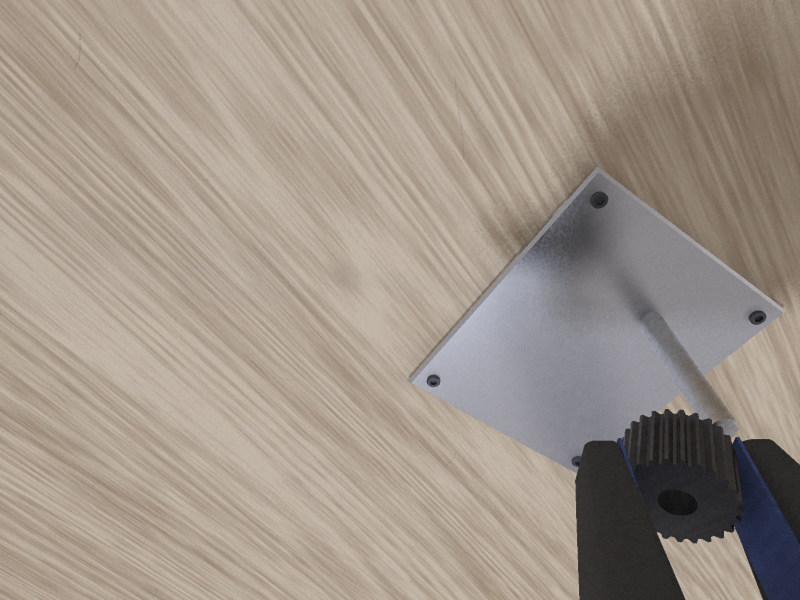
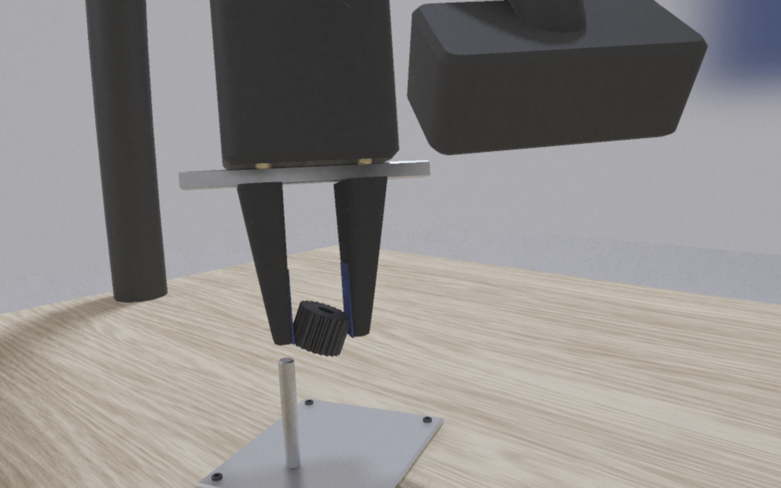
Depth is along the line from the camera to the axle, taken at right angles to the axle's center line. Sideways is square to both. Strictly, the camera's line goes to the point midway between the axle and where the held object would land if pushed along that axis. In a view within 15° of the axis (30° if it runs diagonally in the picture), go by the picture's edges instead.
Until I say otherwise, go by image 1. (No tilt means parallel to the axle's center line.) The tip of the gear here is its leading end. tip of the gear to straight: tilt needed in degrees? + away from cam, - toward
-13°

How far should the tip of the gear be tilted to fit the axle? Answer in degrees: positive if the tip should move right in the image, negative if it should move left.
-17°

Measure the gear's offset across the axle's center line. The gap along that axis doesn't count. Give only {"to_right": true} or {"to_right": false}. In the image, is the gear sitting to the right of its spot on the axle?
{"to_right": false}

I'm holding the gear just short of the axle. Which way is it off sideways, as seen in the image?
Left.
